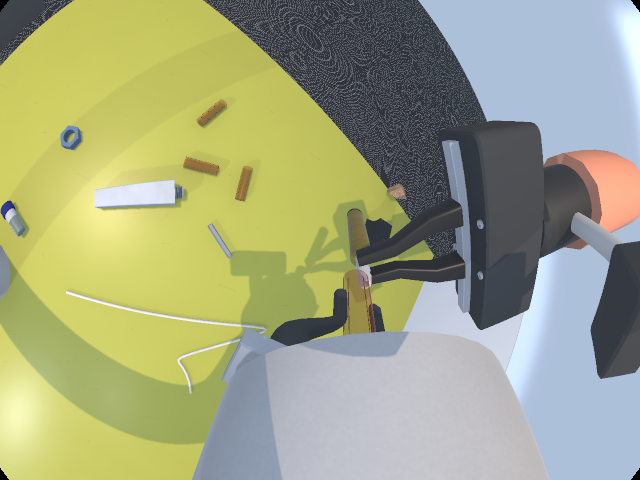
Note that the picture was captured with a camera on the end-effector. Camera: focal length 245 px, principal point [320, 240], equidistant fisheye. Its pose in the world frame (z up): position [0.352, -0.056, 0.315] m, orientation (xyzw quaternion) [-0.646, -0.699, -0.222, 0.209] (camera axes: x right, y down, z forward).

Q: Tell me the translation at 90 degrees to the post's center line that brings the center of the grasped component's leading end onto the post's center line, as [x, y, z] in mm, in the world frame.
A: [3.8, 5.9, 2.3]

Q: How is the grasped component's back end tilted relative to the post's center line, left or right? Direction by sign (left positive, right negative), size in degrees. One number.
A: 0
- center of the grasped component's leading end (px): [355, 279]

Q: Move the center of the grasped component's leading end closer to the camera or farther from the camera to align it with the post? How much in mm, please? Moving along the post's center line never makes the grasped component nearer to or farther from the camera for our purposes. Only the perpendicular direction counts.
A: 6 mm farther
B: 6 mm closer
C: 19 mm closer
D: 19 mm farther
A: A

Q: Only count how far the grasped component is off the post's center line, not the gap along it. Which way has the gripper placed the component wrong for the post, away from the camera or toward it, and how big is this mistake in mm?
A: Toward the camera, 6 mm.
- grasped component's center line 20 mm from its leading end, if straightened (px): [357, 303]
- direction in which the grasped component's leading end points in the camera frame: [0.07, -0.45, 0.89]
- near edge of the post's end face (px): [364, 279]
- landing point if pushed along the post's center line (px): [355, 277]

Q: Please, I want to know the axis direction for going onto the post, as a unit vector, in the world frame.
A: [-0.44, 0.56, -0.71]
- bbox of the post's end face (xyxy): [359, 279, 371, 288]
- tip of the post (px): [365, 284]
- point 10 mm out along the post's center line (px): [366, 295]
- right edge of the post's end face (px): [371, 283]
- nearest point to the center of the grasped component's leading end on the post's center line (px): [365, 286]
